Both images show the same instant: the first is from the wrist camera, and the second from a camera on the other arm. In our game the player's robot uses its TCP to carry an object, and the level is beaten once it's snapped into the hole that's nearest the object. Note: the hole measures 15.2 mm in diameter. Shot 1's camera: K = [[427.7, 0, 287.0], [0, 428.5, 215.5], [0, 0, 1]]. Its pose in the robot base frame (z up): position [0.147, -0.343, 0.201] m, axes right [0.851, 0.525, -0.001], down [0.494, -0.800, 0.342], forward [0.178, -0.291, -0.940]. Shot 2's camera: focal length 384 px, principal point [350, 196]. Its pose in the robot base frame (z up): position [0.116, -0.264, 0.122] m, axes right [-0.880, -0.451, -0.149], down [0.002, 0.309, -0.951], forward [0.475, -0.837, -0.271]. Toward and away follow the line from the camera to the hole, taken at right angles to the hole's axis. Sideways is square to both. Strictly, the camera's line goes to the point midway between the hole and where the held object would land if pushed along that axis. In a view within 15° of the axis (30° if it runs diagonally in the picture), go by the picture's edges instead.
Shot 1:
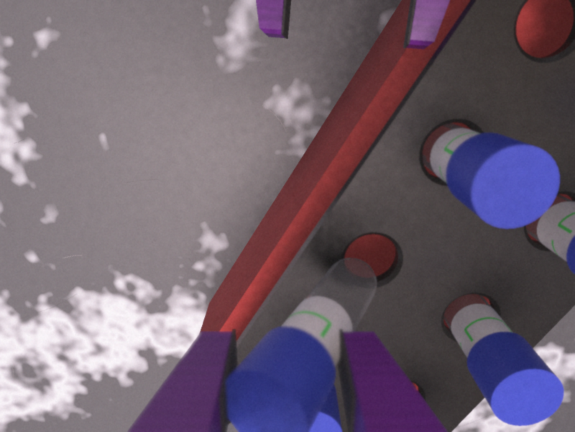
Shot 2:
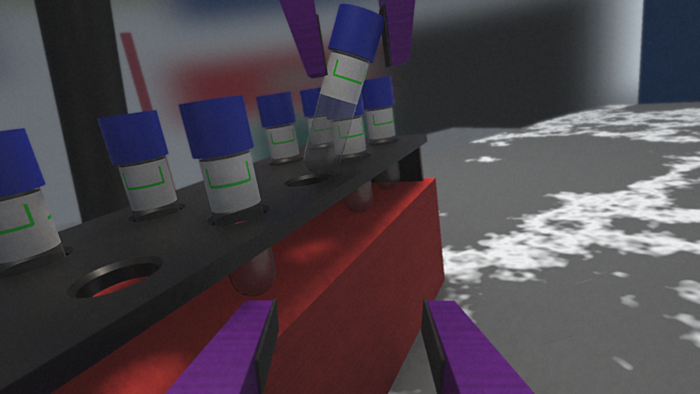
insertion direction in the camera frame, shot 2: [0.15, 0.95, 0.27]

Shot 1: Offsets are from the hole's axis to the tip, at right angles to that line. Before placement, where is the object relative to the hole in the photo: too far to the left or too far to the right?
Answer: It's too far to the left.

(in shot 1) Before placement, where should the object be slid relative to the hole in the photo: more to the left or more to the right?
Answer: It should be slid more to the right.
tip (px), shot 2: [317, 173]
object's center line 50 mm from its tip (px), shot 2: [356, 34]

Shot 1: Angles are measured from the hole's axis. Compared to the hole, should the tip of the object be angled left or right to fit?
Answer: Left.
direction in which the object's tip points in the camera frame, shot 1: [0.42, -0.30, 0.86]
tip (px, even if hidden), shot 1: [358, 272]
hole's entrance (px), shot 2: [307, 179]

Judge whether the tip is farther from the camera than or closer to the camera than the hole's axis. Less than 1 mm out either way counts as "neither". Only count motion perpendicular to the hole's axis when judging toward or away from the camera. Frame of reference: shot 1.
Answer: farther

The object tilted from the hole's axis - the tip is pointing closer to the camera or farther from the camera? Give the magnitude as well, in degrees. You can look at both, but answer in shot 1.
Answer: farther, 10 degrees
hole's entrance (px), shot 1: [372, 261]
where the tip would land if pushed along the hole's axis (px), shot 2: [318, 176]
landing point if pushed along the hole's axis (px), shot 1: [357, 271]
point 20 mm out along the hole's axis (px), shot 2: [297, 124]
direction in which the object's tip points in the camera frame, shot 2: [-0.28, 0.93, 0.24]
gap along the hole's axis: 1 mm
